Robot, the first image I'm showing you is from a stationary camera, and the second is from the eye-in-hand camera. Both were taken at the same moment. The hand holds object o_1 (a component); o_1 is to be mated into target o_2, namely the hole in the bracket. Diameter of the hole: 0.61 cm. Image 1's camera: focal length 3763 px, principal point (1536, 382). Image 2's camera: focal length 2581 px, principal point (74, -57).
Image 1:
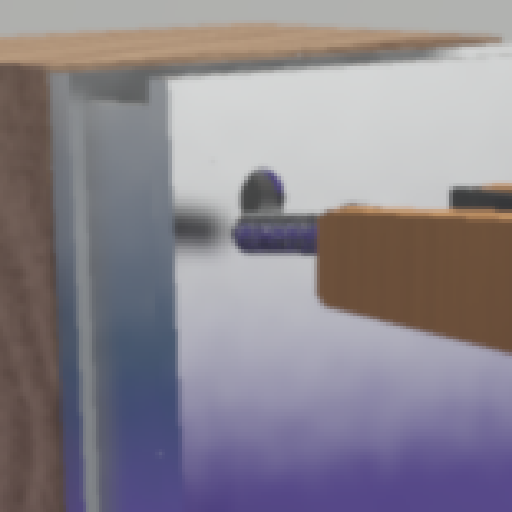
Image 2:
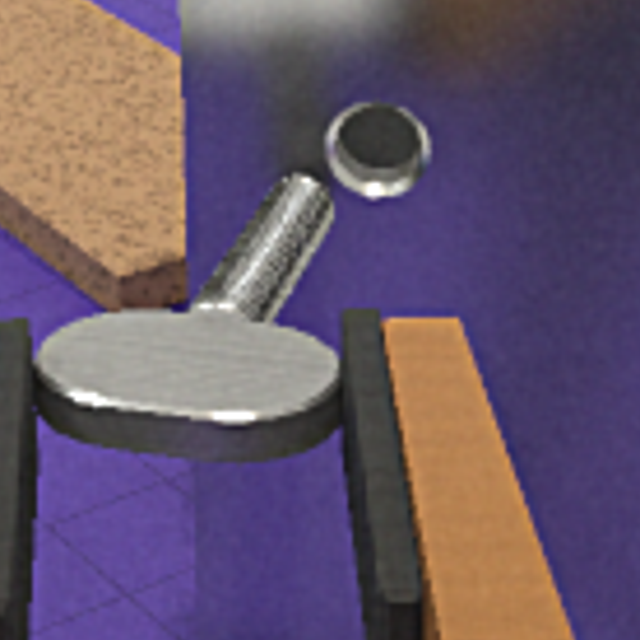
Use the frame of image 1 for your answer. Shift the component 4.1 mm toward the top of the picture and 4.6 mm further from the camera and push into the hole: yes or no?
No. Tilt the component's tail end 3 degrees toward the bottom of the picture and 9 degrees further from the camera, pivoting on its tip. Then make that move, and slide it straight in.
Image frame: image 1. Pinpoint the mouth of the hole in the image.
(262, 199)
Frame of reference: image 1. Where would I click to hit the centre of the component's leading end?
(248, 233)
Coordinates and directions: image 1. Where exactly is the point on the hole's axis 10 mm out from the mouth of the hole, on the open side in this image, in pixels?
(327, 204)
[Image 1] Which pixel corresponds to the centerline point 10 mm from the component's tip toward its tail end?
(302, 233)
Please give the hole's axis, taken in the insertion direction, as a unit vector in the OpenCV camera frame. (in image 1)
[-0.90, -0.08, 0.43]
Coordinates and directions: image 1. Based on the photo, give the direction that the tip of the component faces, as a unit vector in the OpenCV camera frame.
[-0.82, -0.03, 0.57]
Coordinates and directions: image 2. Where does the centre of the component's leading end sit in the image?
(301, 207)
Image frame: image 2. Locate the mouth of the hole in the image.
(377, 149)
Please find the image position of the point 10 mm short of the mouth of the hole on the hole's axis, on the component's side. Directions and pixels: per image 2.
(369, 213)
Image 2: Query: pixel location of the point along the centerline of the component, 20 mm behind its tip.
(225, 324)
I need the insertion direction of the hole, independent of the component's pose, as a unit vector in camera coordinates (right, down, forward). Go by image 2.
[0.17, -0.35, 0.92]
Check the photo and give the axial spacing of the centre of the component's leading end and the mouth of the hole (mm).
2.7
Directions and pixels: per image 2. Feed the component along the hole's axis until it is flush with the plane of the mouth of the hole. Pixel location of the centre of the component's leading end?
(304, 190)
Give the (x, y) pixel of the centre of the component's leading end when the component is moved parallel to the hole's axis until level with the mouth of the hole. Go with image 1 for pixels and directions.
(230, 231)
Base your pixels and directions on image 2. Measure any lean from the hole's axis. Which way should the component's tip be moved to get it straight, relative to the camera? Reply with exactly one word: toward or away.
toward
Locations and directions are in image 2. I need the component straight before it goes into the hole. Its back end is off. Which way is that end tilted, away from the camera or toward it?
Toward the camera.
